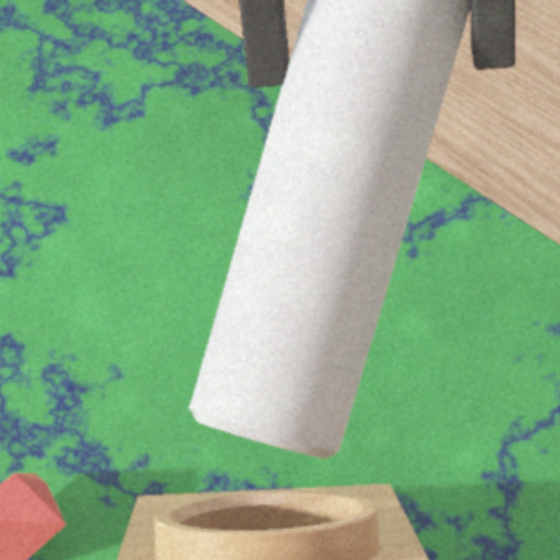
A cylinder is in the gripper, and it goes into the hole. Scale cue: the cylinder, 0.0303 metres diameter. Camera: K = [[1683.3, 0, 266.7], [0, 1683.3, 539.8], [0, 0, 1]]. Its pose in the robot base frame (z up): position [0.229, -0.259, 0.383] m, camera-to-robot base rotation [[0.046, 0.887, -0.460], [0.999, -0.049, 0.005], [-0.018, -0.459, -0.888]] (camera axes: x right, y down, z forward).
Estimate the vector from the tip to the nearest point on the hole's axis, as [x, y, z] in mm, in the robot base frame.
[-1.7, 0.2, -2.0]
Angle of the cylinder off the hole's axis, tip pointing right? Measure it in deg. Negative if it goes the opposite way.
-19
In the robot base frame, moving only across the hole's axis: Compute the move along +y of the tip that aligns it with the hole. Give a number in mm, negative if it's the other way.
+0.2
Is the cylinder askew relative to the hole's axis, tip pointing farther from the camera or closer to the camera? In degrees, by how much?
Closer, 6 degrees
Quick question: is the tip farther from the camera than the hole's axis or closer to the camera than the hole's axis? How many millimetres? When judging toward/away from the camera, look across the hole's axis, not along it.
Closer, 2.6 mm
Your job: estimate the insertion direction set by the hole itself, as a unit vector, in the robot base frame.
[0.77, 0.00, -0.63]
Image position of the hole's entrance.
(265, 510)
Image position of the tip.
(261, 439)
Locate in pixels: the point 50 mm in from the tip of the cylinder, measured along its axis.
(334, 190)
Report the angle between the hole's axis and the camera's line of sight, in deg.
79 degrees
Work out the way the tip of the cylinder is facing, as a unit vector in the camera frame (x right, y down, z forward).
[-0.28, 0.96, 0.09]
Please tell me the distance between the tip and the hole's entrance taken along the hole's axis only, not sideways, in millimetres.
14.6 mm
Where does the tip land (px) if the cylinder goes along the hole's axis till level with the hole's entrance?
(265, 513)
